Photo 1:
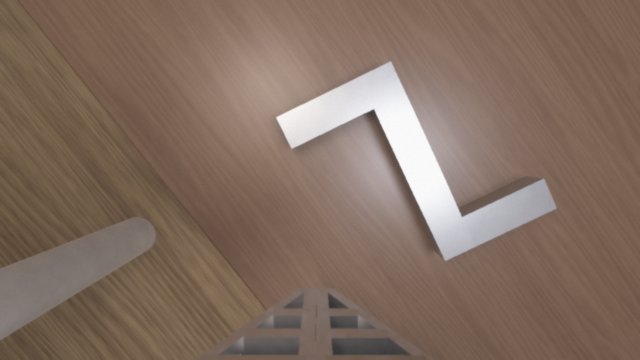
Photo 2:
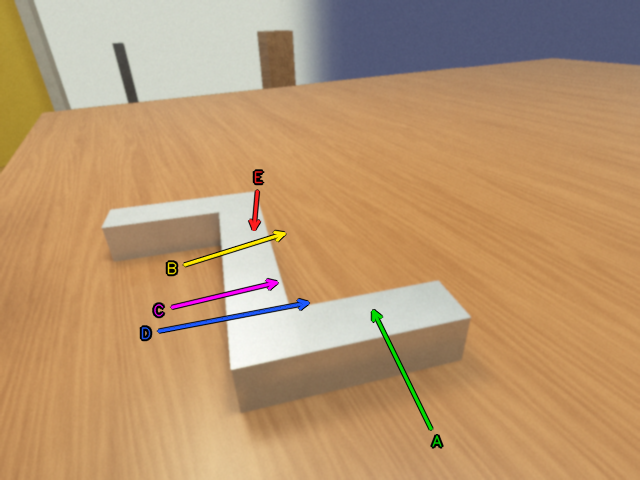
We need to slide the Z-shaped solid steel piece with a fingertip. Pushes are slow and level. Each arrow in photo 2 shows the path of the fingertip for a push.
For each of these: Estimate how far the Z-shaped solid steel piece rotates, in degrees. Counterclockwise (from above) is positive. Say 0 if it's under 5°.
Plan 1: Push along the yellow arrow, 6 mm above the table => -27
